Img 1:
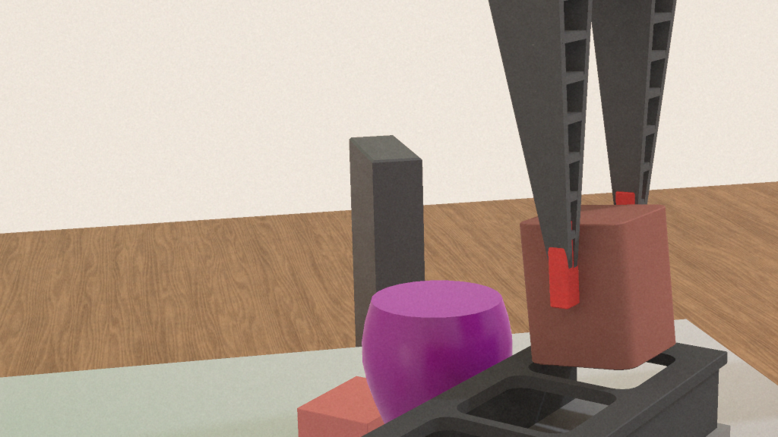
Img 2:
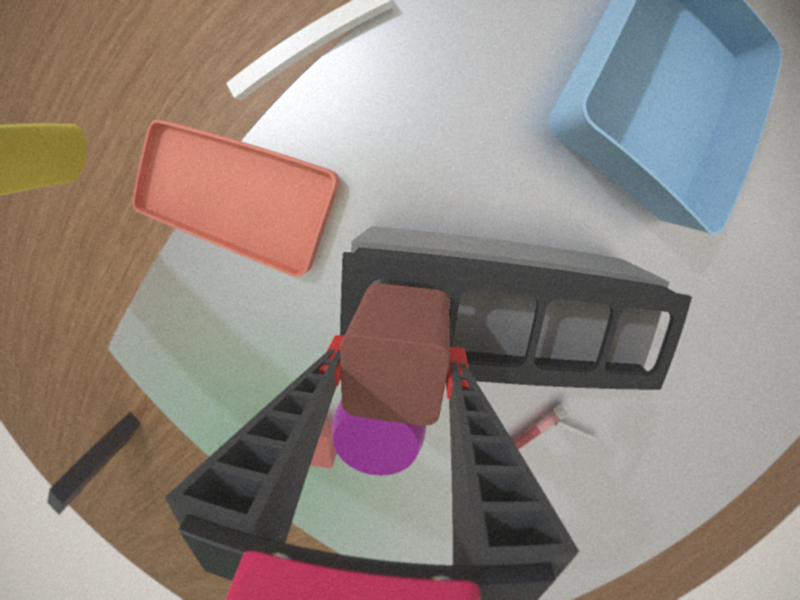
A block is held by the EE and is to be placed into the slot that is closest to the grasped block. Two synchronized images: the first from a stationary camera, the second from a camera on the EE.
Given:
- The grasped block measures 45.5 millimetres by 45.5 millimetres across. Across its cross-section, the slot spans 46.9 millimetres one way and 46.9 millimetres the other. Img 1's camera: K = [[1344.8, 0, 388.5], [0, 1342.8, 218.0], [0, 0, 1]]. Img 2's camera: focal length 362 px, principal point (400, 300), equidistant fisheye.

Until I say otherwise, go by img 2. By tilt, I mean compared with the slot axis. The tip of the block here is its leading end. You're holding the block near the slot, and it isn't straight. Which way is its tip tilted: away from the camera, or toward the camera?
toward

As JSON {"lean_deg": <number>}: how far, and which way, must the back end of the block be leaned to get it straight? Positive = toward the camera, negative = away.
{"lean_deg": 7}

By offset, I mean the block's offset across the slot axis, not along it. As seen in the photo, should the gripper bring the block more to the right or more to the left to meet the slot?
It should bring it more to the right.

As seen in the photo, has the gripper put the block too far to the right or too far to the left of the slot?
It has put it too far to the left.

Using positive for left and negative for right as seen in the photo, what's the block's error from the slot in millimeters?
+1.1 mm
